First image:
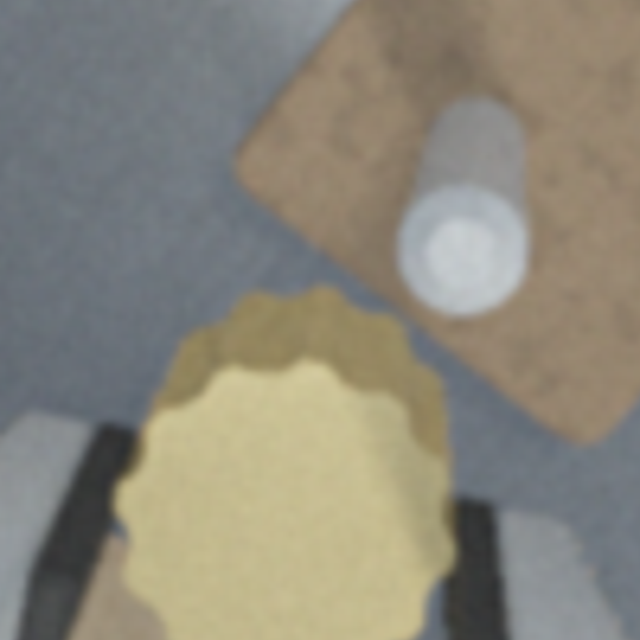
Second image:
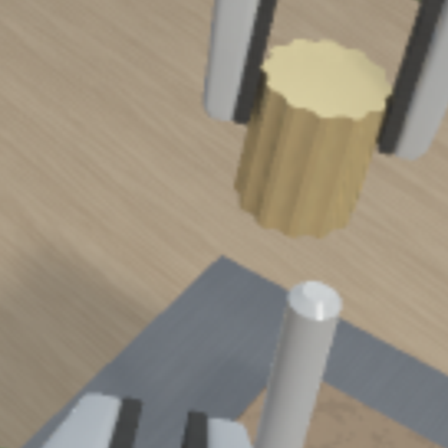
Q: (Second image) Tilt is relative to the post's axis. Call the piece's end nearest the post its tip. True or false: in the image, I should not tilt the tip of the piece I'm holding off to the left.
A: True
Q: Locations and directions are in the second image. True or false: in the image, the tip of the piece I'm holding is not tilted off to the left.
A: False
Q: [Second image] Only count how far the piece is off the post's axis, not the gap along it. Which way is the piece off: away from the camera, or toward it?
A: toward
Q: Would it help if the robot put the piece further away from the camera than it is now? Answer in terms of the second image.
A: Yes
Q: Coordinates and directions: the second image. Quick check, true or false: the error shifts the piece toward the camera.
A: True
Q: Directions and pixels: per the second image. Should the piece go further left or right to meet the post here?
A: right
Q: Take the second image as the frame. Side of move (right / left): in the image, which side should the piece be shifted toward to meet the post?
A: Right
